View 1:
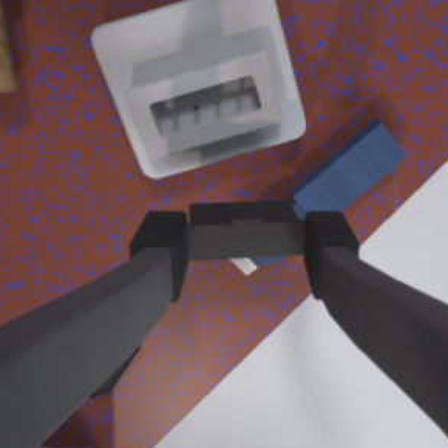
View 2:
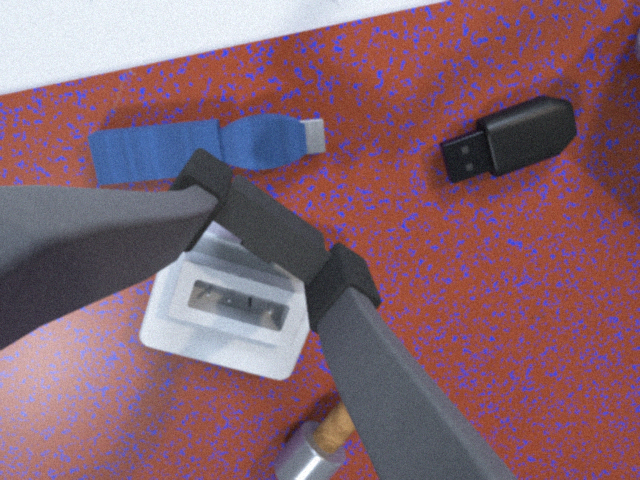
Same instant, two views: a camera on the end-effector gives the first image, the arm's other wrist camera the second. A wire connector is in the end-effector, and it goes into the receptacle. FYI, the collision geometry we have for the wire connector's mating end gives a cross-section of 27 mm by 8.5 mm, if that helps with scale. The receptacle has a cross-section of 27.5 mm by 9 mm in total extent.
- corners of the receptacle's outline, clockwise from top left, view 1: (148, 104), (252, 74), (262, 109), (160, 138)
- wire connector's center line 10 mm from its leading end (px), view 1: (244, 230)
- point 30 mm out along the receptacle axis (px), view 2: (233, 369)

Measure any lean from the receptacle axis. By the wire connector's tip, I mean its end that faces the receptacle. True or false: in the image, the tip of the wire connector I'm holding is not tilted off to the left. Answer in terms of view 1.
False
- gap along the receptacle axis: 4 mm

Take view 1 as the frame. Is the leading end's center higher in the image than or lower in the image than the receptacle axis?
lower
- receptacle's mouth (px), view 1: (206, 107)
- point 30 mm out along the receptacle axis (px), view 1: (195, 126)
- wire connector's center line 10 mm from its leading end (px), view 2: (270, 227)
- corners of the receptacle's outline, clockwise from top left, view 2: (195, 278), (290, 306), (280, 332), (186, 306)
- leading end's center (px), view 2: (272, 217)
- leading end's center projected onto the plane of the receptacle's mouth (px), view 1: (240, 211)
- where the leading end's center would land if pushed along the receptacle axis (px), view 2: (272, 212)

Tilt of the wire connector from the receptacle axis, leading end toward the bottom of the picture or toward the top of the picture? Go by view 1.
up
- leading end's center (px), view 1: (240, 216)

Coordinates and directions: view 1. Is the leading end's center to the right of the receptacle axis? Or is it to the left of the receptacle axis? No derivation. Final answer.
right

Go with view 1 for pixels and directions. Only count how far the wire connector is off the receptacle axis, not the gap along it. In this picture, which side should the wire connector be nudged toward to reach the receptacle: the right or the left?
It should be nudged toward the left.

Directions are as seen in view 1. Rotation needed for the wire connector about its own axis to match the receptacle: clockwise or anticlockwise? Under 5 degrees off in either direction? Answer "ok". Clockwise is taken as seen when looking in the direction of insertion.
anticlockwise

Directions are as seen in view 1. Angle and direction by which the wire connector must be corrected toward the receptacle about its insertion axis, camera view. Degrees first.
16.5° counterclockwise
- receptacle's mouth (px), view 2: (239, 306)

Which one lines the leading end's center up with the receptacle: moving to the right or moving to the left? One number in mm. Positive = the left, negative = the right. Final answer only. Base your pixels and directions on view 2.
8

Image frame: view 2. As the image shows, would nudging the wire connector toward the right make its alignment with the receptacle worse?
Yes
